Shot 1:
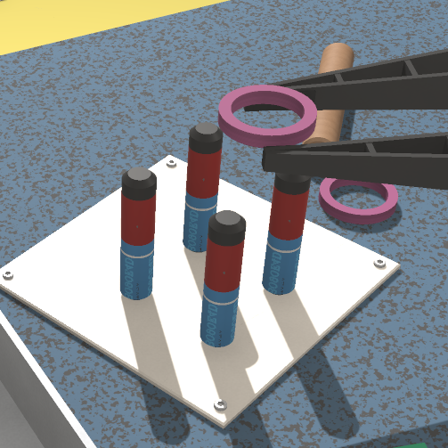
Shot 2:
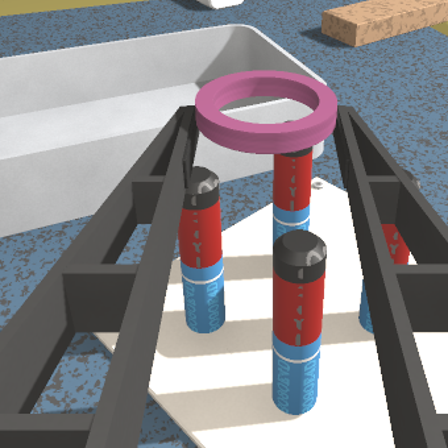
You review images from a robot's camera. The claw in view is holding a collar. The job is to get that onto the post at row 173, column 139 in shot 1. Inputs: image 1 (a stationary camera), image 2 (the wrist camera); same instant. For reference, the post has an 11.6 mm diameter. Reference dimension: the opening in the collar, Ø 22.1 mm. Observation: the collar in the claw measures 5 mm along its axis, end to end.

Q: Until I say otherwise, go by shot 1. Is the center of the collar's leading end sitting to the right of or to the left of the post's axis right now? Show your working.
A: Lower end at (266, 122), post at (139, 173)
Gap along the axis ≈ 22.6 mm
Pushed straight on, it lands at (259, 182)
Its miss has a component of 120.4 px right
Scale that way ≈ 3.12 px/mm
Offset = 120.4 / 3.12 = 38.6 mm
Answer: Right
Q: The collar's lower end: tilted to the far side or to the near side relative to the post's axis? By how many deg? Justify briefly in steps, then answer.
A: Lower end at (266, 122)
10 mm back along its center line: (269, 94)
If it were straight, that would be at (269, 94)
The difference has a component of 0.2 px to the far side
At about 1.73 px/mm, that's 0.2 / 1.73 = 0.1 mm
Its top leans asin(0.1 / 10) = 1° that way, so its lower end points to the near side
Answer: Near side, 1 degree
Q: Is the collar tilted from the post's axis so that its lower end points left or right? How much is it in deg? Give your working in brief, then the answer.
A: Lower end at (266, 122)
10 mm back along its center line: (269, 94)
If it were straight, that would be at (269, 94)
The difference has a component of 0.1 px left
At about 3.37 px/mm, that's 0.1 / 3.37 = 0.0 mm
Its top leans asin(0.0 / 10) = 0° that way
Answer: 0 degrees
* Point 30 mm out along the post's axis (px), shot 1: (141, 94)
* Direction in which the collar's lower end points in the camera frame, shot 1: [0.05, 0.77, 0.63]
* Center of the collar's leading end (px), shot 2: (266, 118)
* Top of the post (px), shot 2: (293, 126)
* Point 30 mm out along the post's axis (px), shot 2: (296, 25)
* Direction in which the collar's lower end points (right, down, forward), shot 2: [-0.01, 0.87, 0.50]
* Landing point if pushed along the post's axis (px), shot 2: (266, 205)
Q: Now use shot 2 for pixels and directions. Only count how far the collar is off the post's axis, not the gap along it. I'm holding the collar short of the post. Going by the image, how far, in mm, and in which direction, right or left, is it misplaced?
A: 6.7 mm, left
